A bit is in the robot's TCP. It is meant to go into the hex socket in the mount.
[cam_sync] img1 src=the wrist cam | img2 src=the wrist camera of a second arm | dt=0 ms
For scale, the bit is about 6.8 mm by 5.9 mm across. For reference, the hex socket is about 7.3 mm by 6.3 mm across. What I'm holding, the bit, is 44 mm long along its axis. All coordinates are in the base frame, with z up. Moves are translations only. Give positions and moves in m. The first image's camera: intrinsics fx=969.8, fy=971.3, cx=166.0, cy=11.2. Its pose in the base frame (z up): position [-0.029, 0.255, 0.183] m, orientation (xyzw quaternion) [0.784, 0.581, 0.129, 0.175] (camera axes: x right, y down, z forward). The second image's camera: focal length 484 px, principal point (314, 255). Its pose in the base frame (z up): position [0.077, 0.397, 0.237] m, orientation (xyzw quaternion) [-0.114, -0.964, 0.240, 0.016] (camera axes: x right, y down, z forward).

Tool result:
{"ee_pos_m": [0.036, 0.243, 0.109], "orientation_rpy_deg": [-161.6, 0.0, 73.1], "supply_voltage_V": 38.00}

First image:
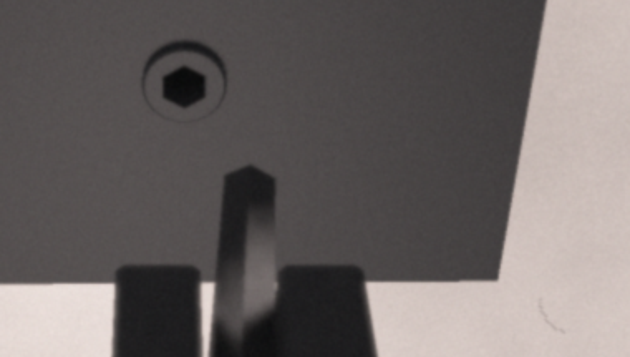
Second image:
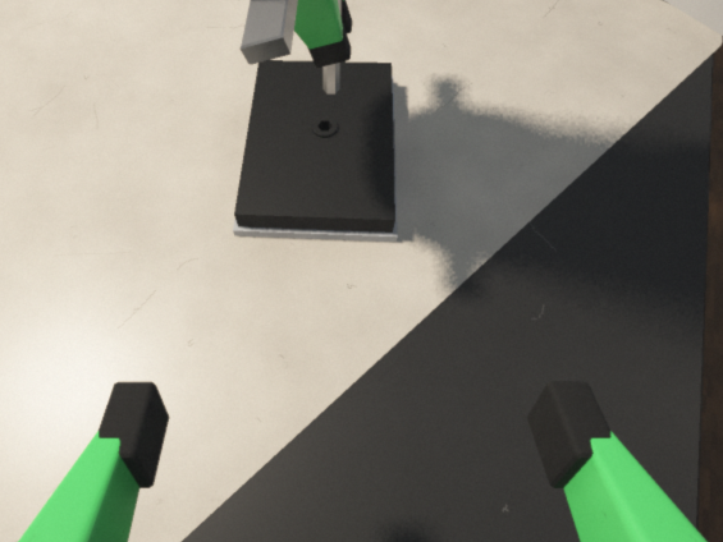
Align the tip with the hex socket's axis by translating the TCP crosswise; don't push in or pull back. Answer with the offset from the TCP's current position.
[0.001, -0.008, 0.000]
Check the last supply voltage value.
38.00 V
